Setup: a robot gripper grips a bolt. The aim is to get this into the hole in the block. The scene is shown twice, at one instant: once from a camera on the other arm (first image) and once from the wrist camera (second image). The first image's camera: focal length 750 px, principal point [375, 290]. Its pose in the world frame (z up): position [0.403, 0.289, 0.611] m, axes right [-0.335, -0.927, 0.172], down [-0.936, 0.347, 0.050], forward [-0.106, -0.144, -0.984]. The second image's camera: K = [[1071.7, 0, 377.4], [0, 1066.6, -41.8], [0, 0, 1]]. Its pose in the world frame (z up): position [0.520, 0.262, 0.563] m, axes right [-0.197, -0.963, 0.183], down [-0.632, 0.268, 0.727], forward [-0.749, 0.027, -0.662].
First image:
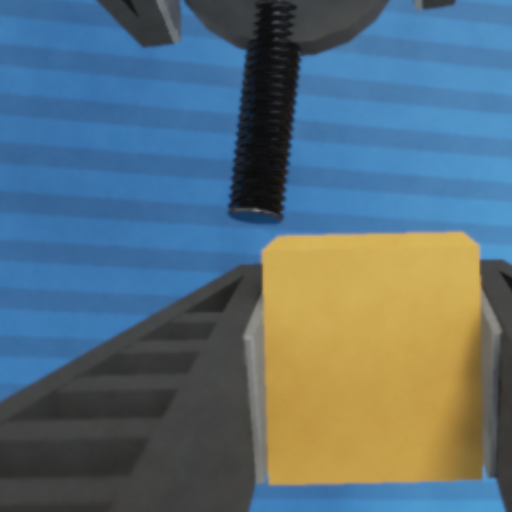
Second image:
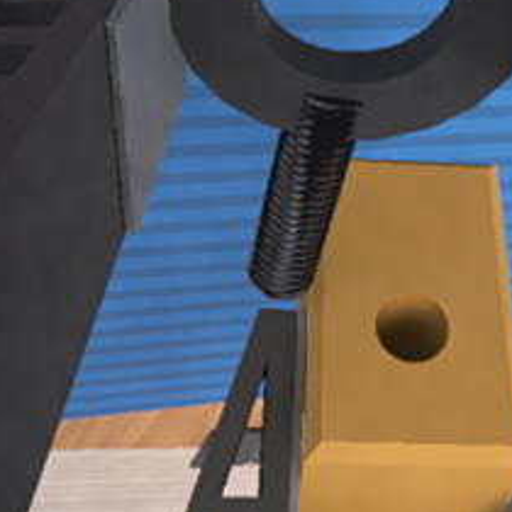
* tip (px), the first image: [255, 218]
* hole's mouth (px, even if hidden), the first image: [367, 237]
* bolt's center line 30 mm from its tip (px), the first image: [278, 15]
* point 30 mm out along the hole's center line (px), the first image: [362, 7]
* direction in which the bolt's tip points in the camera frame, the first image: [-0.09, 0.99, -0.14]
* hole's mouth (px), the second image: [412, 326]
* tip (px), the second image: [280, 273]
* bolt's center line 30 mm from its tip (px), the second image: [332, 83]
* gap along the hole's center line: 3 mm
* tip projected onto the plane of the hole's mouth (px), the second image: [279, 286]
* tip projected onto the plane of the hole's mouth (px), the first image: [255, 240]

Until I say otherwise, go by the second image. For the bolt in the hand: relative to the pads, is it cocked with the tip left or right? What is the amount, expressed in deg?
left, 12.8°

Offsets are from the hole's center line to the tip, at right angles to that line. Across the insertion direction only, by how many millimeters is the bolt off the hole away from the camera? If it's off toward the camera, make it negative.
+1 mm

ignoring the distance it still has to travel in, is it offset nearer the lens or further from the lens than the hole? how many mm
further from the lens, 1 mm

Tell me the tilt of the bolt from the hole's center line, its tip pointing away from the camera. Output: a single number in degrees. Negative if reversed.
-11.4

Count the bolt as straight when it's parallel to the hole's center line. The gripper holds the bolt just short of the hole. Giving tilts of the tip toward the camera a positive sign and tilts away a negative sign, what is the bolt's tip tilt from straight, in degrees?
+11.4°
